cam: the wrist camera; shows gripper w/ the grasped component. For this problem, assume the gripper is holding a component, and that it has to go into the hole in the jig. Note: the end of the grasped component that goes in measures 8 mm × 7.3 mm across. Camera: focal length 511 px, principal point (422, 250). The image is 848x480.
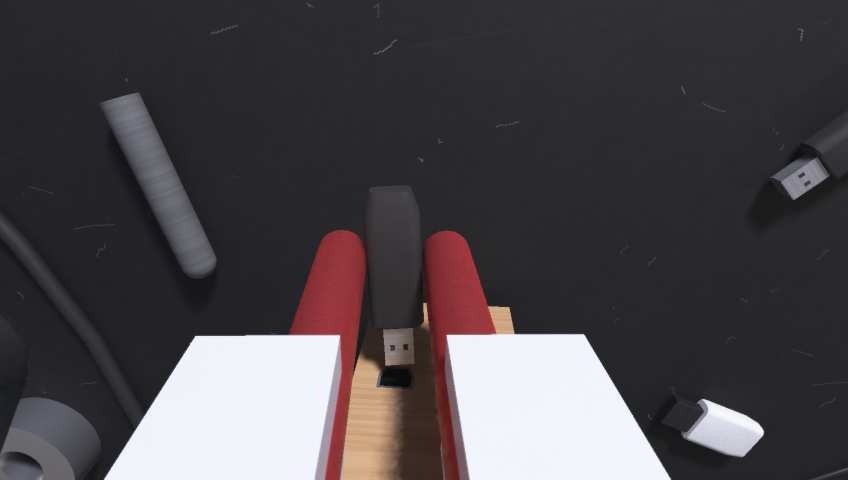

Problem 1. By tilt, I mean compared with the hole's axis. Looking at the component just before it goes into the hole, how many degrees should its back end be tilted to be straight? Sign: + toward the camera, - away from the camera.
+4°
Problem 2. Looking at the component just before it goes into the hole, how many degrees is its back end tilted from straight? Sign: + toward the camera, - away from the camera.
-4°
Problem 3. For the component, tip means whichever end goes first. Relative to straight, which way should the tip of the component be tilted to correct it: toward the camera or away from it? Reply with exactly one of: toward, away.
away
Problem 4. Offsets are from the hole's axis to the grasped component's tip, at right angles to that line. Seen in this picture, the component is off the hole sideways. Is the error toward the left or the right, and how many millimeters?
Toward the right, 1 mm
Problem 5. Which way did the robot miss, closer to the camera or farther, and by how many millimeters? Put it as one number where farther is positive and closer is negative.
+2 mm
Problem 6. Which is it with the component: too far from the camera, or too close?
Too far from the camera, 2 mm.
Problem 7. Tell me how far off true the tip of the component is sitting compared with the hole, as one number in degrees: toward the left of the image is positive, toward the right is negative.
-3°
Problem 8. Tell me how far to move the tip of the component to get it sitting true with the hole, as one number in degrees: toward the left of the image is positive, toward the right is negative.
3°
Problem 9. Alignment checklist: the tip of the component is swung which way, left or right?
right
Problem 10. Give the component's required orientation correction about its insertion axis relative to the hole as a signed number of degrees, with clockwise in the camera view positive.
6°
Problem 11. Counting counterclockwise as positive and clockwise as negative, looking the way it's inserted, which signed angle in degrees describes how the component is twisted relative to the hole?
6°
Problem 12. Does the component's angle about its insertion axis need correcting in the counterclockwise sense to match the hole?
No.
